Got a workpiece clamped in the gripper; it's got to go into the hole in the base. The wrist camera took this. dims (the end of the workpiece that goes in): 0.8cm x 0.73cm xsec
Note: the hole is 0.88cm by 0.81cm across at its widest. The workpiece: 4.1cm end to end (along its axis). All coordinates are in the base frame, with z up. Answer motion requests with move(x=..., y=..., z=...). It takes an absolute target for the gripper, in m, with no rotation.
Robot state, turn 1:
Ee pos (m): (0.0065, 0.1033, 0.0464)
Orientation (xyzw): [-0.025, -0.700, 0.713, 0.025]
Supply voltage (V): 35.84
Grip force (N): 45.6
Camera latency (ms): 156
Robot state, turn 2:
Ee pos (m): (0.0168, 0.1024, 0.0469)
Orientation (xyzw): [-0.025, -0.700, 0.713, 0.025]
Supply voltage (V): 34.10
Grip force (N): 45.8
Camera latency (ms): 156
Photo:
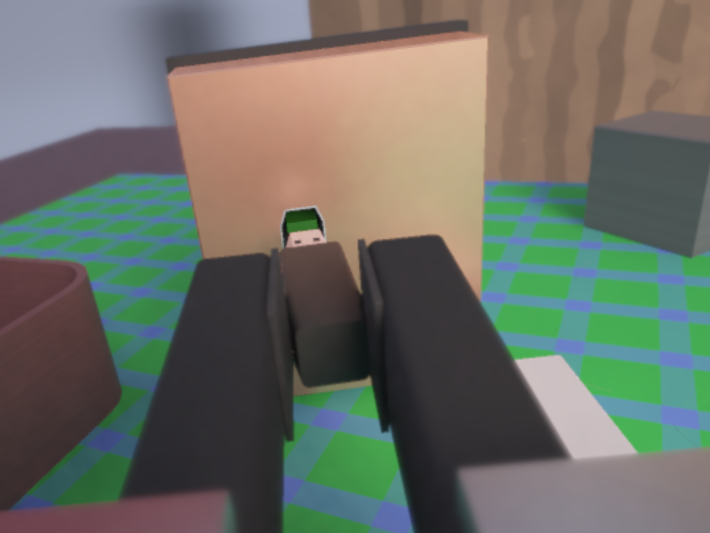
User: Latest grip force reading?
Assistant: 45.8 N
